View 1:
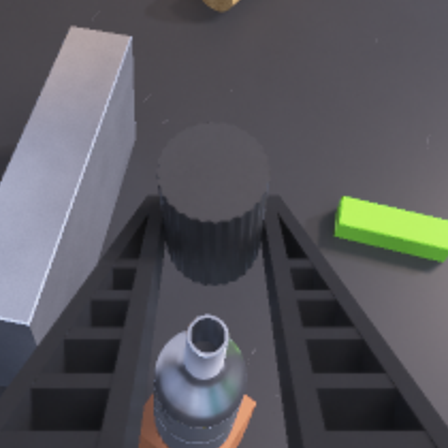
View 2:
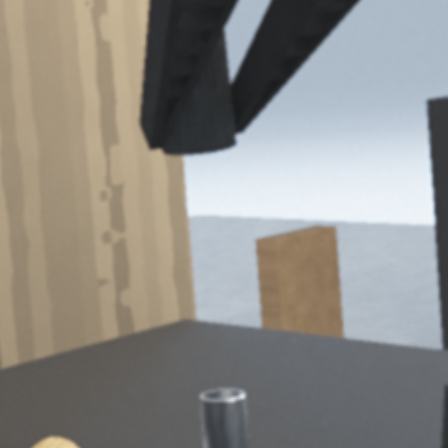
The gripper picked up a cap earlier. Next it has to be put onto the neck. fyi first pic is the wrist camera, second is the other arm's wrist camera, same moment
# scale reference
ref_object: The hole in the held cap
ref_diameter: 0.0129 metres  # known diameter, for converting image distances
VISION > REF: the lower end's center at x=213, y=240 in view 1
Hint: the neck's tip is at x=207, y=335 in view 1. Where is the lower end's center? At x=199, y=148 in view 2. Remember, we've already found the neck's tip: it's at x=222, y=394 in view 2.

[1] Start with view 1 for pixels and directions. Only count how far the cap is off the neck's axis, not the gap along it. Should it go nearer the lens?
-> No
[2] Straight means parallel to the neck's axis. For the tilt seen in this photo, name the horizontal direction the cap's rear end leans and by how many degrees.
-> Left, 3°
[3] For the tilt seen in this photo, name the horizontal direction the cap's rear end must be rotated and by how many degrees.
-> Right, 3°
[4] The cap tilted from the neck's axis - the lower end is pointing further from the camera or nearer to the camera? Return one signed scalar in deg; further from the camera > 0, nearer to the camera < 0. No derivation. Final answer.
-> 5
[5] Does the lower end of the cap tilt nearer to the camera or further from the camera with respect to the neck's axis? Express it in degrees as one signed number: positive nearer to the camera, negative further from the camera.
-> -5
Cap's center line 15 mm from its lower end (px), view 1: x=213, y=205
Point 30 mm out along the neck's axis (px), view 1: x=216, y=287
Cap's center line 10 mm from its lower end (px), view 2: x=194, y=106
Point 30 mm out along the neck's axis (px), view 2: x=212, y=272
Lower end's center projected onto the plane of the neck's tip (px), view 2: x=219, y=400
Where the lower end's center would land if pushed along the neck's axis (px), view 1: x=197, y=350
